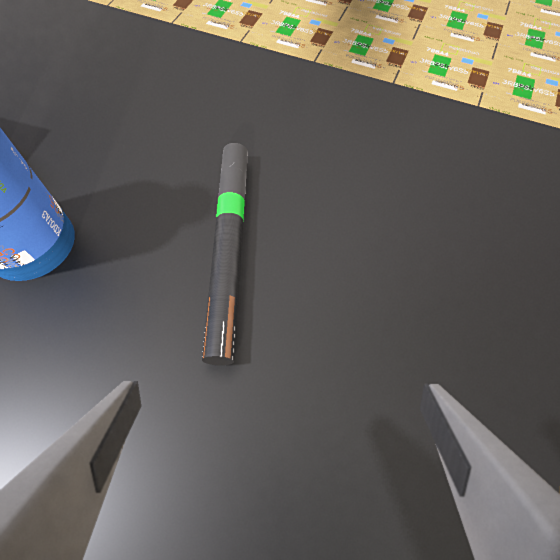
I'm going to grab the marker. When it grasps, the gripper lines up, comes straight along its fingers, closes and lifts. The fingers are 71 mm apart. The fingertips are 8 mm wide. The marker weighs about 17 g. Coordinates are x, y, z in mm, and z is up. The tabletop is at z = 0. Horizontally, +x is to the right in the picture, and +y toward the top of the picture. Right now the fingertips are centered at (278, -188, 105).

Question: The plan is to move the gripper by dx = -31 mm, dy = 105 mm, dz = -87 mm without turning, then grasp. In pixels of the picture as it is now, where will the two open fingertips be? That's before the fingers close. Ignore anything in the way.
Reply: (159, 235) and (287, 236)

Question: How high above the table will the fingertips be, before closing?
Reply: 18 mm

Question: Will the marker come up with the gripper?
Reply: No
